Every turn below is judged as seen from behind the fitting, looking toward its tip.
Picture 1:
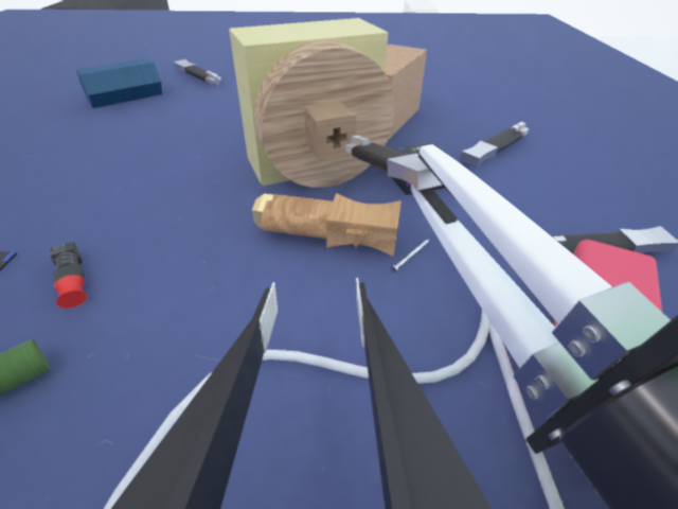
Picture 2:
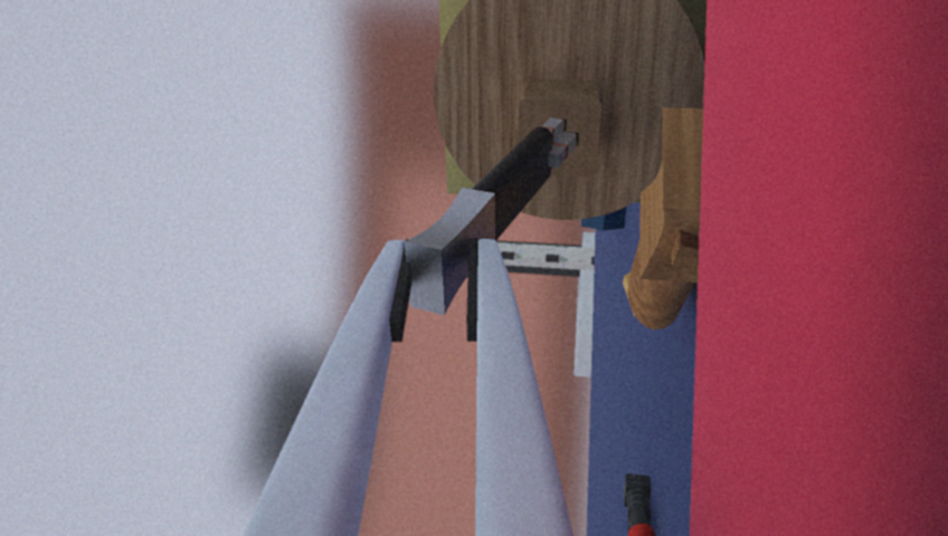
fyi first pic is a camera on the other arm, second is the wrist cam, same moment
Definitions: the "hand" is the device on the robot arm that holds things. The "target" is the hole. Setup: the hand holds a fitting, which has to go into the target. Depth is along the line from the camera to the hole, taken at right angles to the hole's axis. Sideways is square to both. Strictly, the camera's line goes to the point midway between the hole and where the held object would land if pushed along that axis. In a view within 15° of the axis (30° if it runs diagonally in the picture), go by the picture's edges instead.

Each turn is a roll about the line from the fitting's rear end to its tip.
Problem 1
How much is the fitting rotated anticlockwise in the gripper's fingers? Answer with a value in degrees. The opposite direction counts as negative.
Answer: 0
